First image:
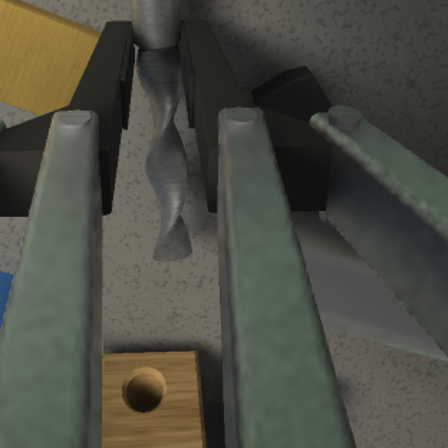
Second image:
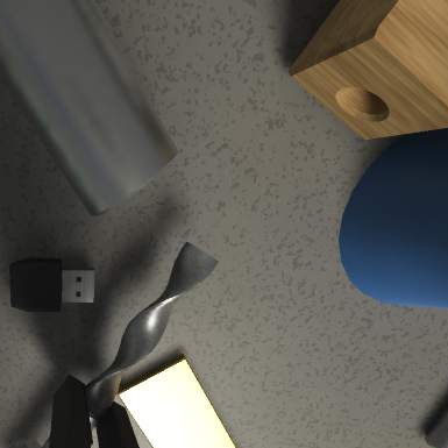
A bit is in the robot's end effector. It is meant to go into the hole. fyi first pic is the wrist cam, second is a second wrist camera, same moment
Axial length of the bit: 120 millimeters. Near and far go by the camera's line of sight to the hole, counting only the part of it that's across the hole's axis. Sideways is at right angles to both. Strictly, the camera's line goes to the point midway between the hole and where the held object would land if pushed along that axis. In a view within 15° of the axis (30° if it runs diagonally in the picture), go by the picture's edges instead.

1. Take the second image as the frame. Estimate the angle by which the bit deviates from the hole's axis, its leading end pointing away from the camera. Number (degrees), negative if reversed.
-1

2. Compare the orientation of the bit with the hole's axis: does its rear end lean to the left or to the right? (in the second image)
Right

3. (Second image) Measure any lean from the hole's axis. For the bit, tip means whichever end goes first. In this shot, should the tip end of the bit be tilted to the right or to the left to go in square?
It should be tilted to the right.

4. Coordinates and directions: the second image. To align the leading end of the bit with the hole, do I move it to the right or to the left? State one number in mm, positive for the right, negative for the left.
+9

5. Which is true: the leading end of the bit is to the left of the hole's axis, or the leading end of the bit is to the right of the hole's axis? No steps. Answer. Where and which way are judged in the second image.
Left
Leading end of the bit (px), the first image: (172, 254)
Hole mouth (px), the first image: (144, 389)
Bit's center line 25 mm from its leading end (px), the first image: (167, 181)
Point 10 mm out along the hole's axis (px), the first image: (143, 366)
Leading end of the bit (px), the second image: (202, 251)
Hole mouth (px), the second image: (361, 104)
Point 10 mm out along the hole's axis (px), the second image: (333, 139)
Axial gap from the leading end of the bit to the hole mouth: 54 mm
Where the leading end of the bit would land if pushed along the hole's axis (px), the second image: (335, 81)
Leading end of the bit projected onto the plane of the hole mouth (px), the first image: (175, 387)

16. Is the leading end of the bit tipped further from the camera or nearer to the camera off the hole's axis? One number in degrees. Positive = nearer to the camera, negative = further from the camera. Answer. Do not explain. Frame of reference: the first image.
0
